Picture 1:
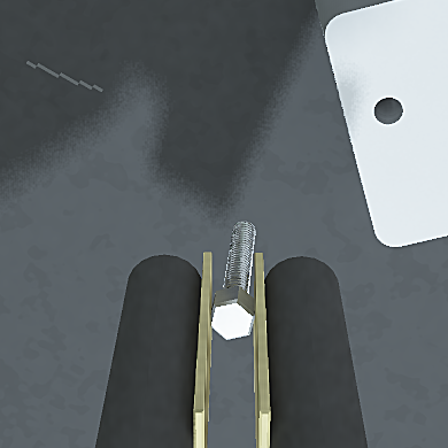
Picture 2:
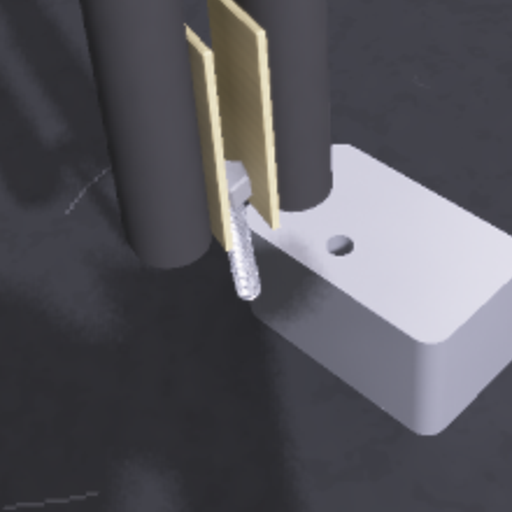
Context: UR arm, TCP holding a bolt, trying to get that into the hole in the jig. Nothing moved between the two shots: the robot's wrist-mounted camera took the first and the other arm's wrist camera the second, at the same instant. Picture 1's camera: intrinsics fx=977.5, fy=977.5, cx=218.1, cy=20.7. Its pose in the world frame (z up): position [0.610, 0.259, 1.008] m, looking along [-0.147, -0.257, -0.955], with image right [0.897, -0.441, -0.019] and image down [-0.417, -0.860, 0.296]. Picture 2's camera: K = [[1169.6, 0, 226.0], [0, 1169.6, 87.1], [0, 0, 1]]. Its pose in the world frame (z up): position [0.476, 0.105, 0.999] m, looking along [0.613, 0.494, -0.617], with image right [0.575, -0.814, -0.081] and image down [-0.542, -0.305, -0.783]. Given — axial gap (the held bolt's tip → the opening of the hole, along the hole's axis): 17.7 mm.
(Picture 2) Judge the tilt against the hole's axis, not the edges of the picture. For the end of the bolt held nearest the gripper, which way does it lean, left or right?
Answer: left
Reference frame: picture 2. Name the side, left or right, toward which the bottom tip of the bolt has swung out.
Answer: right
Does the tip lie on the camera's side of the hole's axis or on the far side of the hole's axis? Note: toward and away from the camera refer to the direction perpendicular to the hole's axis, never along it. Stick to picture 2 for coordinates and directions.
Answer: camera's side
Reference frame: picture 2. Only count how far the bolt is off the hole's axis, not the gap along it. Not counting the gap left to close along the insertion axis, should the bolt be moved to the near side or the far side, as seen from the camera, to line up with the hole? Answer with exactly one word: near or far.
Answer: far
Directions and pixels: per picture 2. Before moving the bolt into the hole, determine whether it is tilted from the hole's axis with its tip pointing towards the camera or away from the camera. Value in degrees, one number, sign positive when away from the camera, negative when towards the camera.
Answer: 2
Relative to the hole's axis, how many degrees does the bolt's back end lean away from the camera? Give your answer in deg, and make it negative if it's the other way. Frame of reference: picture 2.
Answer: -2
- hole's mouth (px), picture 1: (388, 111)
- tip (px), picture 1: (244, 230)
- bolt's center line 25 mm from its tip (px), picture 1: (232, 316)
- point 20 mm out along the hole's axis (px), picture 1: (406, 157)
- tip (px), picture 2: (248, 290)
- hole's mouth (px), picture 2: (339, 245)
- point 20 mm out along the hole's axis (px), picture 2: (337, 165)
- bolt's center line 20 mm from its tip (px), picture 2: (230, 204)
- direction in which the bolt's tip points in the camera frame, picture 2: [0.15, 0.75, 0.64]
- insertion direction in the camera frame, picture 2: [0.08, 0.78, 0.62]
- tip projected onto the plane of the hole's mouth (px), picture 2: (256, 361)
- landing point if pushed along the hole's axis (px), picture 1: (243, 183)
